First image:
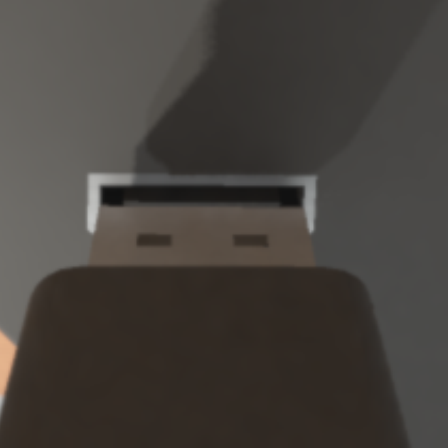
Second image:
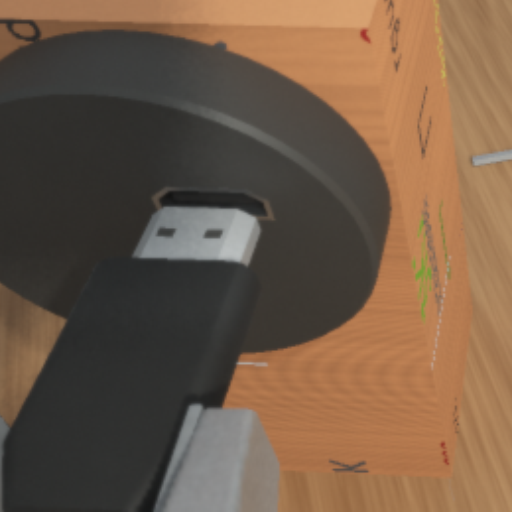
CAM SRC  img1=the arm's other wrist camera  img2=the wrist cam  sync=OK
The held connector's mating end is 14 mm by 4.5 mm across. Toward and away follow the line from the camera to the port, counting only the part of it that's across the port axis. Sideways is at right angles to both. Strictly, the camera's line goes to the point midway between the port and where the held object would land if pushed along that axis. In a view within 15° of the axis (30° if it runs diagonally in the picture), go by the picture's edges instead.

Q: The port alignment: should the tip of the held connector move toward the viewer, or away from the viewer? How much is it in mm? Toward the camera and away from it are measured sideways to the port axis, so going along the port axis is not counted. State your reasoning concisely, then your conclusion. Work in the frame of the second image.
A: The second image: tip at [205, 217], port at [211, 203]
The first image: tip at [201, 235], port at [201, 217]
Let g be the gap along the axis, d the offset away from the second image's camera, and s the offset to the right in the second image
s ≈ 0.0 mm
In the second image it looks 1.9 mm out along the axis: 0.83 g + 0.56 d = 1.9
In the first image it looks 1.2 mm out along the axis: 0.5 g - 0.75 d - 0.44 s = 1.2
Solving: g = 2.3 mm, d = -0.1 mm
So: away, 0.1 mm

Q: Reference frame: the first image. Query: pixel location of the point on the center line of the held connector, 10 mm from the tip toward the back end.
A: [201, 331]

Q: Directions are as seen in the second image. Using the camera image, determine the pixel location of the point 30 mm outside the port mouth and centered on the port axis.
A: [117, 422]

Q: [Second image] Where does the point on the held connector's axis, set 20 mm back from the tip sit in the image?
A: [146, 356]

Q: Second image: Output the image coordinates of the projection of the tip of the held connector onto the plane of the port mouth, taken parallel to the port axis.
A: [211, 203]

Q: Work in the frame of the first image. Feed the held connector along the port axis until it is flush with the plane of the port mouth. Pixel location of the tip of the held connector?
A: [201, 217]

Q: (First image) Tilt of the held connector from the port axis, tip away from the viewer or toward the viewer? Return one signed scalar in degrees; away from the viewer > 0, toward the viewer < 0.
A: 0
